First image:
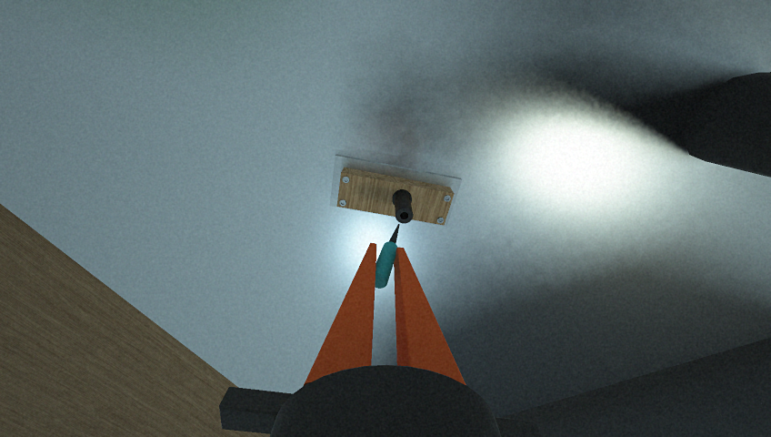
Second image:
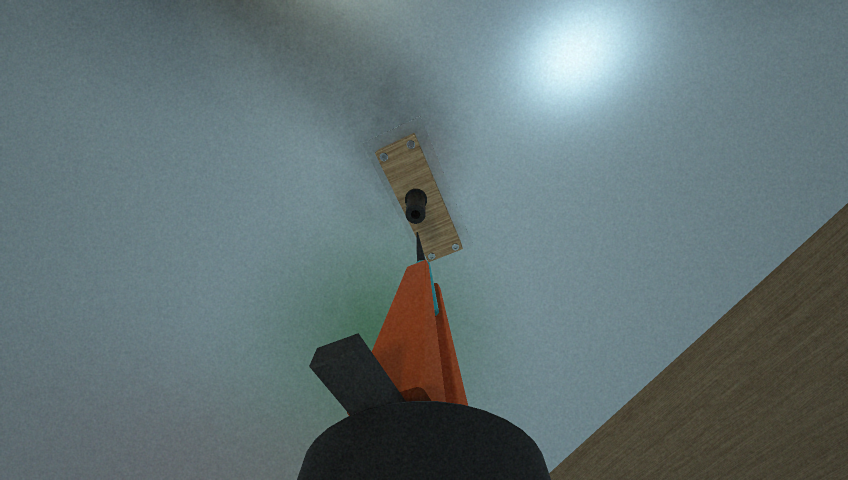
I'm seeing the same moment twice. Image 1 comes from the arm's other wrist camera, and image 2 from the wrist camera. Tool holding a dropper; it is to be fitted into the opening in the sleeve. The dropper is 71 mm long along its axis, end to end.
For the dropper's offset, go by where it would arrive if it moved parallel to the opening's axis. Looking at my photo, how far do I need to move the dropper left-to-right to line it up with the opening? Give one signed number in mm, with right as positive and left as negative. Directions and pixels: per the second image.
-1 mm
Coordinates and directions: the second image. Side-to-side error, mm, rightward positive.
1 mm
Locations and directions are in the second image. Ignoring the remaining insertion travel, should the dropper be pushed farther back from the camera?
No.
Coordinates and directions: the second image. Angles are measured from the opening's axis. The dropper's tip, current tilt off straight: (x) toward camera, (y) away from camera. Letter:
x
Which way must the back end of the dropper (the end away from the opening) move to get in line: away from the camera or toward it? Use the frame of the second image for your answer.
Toward it
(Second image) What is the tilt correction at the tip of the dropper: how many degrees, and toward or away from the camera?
10° away from the camera
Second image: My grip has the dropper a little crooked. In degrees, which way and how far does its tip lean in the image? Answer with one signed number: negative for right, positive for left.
5°
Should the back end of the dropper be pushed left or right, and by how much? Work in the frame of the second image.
Left, 5°
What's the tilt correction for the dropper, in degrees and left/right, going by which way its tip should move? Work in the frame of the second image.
5° right
